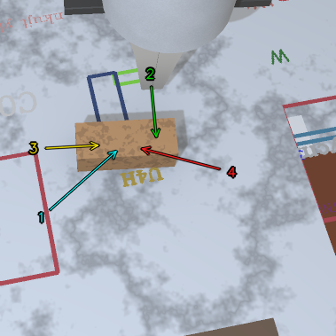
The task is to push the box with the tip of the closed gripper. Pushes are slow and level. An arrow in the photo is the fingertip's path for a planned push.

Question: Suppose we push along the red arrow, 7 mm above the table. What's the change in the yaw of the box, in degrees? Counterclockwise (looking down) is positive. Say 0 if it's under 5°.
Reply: 0
